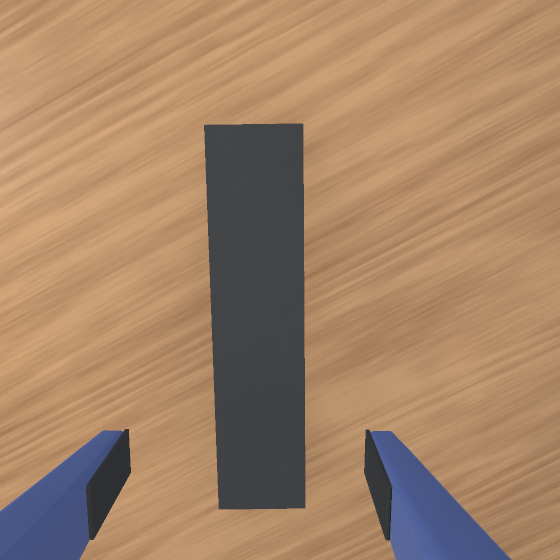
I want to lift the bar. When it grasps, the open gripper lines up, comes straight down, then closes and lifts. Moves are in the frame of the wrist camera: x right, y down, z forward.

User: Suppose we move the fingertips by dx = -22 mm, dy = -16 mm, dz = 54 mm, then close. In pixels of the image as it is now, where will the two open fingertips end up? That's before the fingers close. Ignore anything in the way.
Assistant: [118, 370] and [291, 370]

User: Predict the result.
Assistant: A finger hits the bar on the way in.
